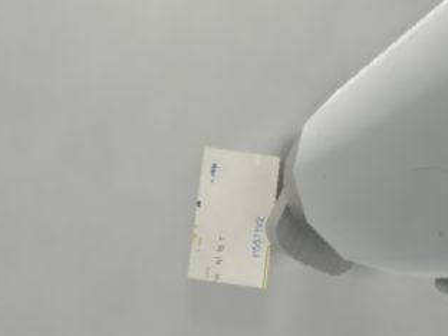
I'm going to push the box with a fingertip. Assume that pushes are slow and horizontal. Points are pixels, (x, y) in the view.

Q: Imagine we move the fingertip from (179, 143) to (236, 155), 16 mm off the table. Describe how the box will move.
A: It slides, and turns clockwise by about 20° (seen from above).
